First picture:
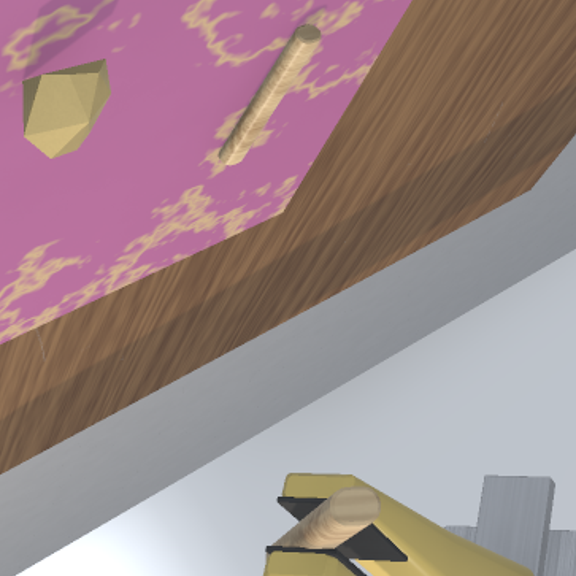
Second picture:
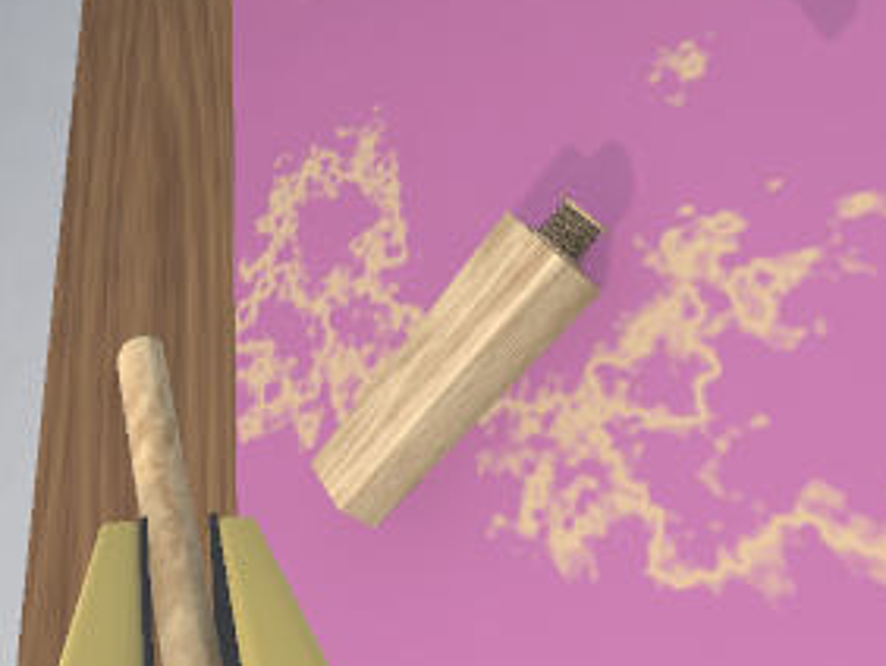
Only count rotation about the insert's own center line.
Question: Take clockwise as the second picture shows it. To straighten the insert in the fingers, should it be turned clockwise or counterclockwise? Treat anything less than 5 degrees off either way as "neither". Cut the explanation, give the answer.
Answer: Counterclockwise

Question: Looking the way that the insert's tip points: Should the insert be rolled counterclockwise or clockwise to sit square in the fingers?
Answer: Counterclockwise

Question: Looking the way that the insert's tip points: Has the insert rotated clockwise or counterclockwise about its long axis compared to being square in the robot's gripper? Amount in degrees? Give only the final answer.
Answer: Clockwise, 17 degrees

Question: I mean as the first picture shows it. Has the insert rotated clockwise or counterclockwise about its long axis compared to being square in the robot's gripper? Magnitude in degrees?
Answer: Counterclockwise, 17 degrees
